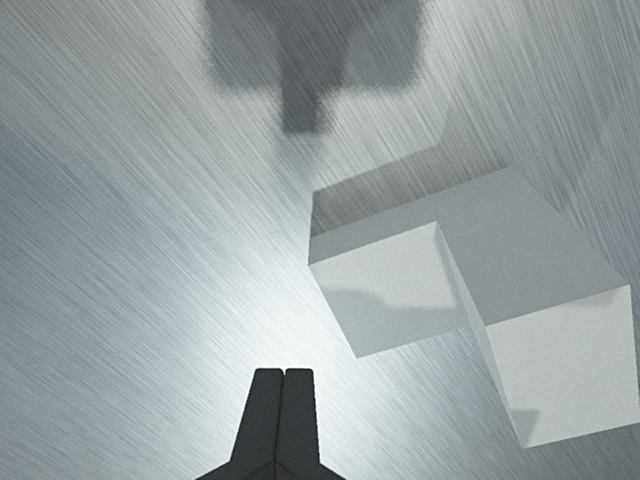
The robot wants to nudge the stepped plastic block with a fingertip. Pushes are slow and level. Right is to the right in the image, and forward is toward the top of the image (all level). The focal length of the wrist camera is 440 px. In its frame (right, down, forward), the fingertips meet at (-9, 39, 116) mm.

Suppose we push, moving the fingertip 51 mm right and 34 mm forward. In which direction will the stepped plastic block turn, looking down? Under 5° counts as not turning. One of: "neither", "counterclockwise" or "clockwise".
clockwise

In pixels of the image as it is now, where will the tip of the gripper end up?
(504, 284)

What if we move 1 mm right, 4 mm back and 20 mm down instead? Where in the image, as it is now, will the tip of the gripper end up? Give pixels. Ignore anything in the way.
(293, 344)

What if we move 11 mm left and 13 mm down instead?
(250, 350)

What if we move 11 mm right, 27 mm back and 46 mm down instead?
(326, 338)
